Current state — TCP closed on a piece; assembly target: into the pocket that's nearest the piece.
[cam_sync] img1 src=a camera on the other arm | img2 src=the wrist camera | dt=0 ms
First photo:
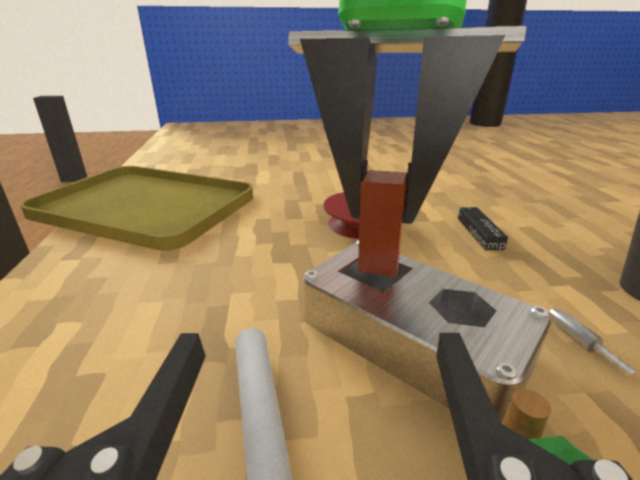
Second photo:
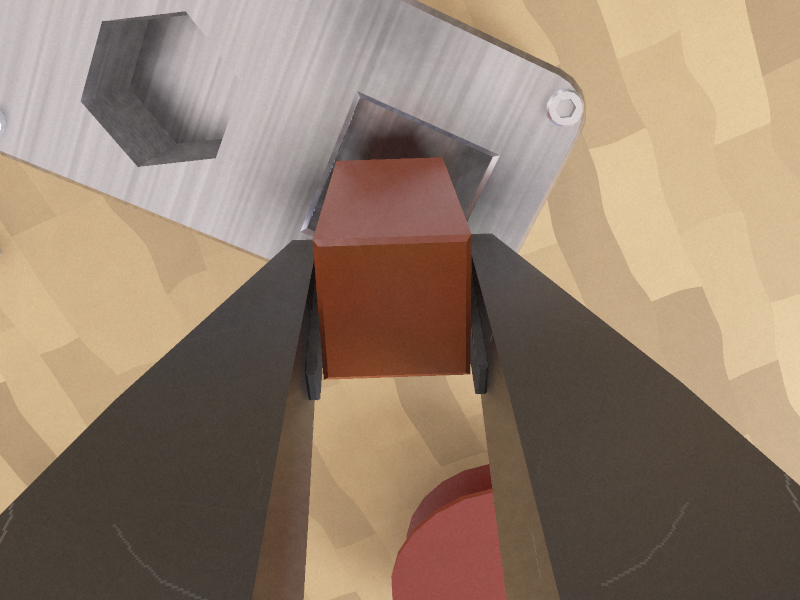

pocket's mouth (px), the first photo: [375, 269]
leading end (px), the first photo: [379, 265]
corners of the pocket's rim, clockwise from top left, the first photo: [339, 271], [369, 251], [411, 268], [383, 291]
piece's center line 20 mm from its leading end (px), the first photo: [381, 229]
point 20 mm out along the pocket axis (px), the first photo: [378, 234]
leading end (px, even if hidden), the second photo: [391, 209]
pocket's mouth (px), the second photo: [398, 194]
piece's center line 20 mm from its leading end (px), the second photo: [392, 243]
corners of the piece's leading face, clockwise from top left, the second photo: [340, 163], [438, 160], [439, 252], [346, 256]
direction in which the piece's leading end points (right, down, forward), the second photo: [-0.02, -0.37, 0.93]
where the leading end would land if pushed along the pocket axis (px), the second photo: [391, 207]
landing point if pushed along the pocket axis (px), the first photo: [379, 267]
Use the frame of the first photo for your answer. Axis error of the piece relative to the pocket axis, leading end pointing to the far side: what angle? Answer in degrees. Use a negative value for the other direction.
-1
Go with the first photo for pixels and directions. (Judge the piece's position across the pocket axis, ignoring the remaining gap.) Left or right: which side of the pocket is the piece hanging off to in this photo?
right
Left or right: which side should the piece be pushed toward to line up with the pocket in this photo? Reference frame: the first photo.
left
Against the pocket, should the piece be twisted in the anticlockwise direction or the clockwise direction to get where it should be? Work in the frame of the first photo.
clockwise
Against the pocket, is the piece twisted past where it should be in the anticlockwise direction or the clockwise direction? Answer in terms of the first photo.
anticlockwise
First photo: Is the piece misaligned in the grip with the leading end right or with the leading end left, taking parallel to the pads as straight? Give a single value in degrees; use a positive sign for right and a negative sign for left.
0
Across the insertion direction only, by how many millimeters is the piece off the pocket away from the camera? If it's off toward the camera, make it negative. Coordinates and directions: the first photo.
+2.3 mm
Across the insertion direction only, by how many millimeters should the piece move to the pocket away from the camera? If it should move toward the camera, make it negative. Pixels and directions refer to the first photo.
-2.3 mm
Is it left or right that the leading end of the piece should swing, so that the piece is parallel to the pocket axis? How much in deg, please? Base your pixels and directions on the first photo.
1° left
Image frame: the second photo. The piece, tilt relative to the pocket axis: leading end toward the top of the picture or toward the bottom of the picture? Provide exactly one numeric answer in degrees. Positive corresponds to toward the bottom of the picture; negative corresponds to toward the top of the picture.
-1
